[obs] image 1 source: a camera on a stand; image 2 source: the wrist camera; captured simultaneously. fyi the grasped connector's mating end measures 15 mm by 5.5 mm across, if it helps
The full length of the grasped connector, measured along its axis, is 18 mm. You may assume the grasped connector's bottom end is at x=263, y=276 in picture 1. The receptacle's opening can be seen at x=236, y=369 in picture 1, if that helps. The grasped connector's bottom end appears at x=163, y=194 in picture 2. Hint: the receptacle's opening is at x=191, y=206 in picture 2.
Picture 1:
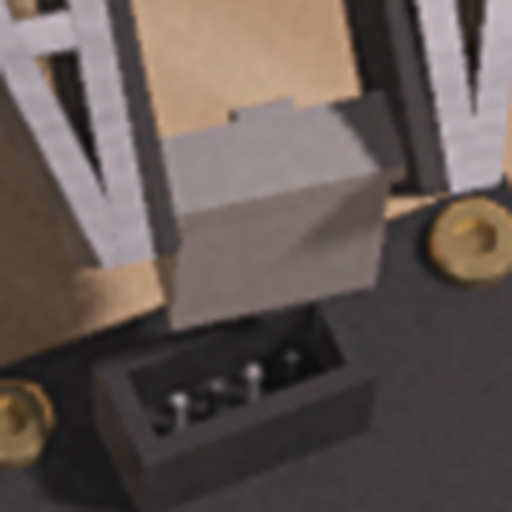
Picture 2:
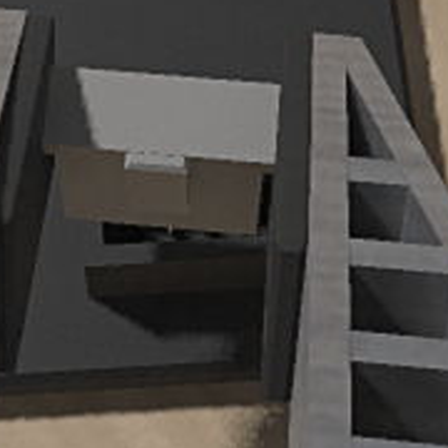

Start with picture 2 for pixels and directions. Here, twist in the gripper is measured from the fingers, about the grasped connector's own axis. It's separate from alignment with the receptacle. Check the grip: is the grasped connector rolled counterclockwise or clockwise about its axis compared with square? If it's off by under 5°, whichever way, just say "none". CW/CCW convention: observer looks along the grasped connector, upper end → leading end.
none
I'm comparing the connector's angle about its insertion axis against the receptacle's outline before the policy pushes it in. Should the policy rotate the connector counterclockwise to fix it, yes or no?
Yes.
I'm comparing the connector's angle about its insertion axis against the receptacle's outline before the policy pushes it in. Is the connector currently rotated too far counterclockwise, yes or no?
No.
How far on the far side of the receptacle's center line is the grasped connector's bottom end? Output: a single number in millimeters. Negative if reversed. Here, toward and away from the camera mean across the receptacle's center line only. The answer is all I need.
-2.1
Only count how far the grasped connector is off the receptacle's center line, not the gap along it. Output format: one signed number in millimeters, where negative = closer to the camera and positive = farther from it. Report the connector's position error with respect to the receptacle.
-2.1
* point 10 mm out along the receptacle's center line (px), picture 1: x=243, y=305
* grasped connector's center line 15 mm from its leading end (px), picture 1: x=274, y=172
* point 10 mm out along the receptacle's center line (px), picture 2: x=192, y=166
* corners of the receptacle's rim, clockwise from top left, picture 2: x=98, y=179, x=278, y=167, x=286, y=233, x=103, y=245
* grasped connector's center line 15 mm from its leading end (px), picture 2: x=161, y=127
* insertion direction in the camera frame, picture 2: [0.08, 0.45, 0.89]
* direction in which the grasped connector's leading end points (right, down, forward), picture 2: [0.08, 0.45, 0.89]
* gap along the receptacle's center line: 9.2 mm
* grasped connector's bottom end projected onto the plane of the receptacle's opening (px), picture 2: x=164, y=230
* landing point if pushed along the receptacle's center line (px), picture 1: x=256, y=335
